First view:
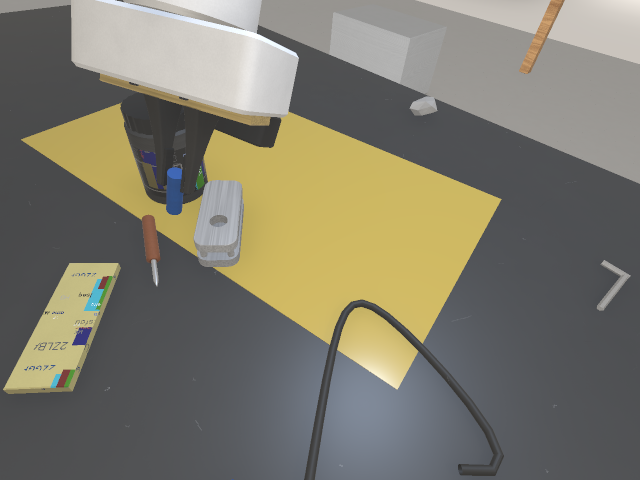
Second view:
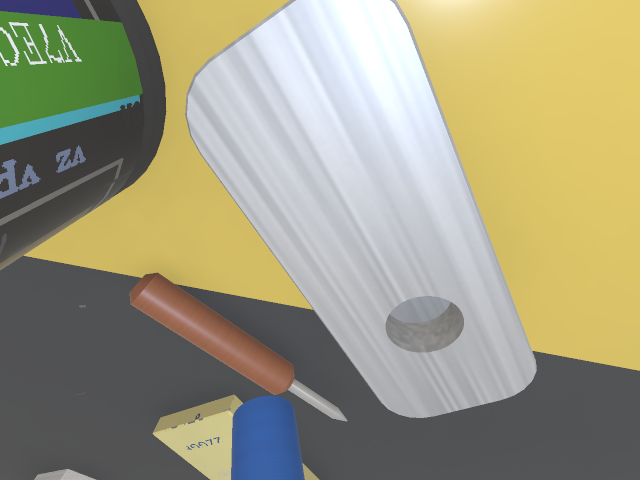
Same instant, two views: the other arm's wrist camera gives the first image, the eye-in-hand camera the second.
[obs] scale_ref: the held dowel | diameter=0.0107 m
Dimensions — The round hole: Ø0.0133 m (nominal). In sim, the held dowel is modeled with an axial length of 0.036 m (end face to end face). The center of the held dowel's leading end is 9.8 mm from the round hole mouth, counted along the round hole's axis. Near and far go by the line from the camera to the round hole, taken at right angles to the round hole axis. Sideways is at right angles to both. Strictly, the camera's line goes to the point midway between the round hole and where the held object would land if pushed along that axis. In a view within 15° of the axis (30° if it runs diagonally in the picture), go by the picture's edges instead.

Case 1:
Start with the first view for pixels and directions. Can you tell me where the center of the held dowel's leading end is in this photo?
(174, 209)
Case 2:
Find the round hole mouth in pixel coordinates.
(218, 220)
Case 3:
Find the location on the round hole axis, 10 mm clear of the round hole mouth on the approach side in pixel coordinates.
(217, 210)
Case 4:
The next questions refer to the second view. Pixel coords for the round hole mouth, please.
(424, 325)
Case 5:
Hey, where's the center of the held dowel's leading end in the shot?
(264, 416)
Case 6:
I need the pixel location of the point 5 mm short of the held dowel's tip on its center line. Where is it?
(265, 445)
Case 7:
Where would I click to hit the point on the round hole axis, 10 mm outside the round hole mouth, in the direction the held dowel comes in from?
(437, 374)
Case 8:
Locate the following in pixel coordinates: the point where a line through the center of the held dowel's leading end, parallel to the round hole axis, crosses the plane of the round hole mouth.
(274, 369)
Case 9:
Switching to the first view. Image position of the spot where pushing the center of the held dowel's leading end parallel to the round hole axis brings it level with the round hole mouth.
(176, 219)
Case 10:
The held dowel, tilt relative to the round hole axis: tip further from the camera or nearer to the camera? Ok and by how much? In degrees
Further, 11°
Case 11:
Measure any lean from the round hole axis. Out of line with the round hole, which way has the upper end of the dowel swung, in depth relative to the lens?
Toward the lens
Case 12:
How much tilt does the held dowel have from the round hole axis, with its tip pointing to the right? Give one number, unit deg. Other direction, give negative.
-12
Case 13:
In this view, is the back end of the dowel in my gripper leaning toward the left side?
No
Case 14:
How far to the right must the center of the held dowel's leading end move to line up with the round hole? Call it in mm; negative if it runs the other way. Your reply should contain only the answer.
+28.9
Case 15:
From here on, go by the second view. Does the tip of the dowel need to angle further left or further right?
Further right
